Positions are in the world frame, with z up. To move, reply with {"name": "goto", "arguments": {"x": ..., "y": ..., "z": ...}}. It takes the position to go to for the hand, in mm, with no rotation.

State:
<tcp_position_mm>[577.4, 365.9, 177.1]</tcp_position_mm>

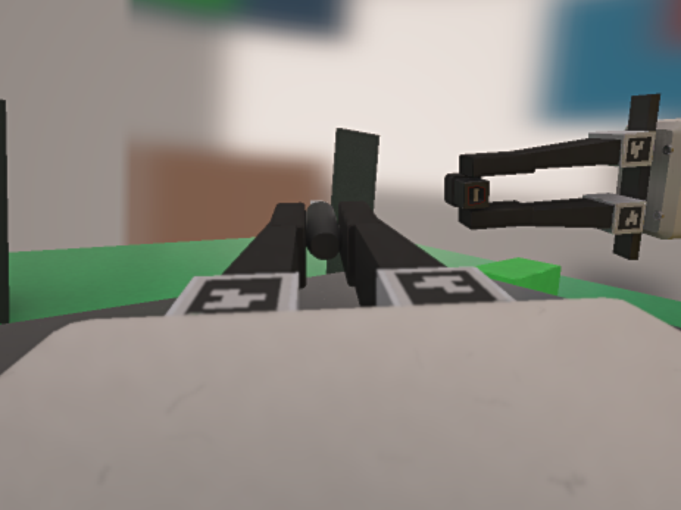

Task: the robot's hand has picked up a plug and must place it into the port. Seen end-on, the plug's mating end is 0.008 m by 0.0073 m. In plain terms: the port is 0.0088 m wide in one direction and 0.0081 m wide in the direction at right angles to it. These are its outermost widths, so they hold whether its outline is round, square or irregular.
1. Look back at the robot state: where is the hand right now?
[577.4, 365.9, 177.1]
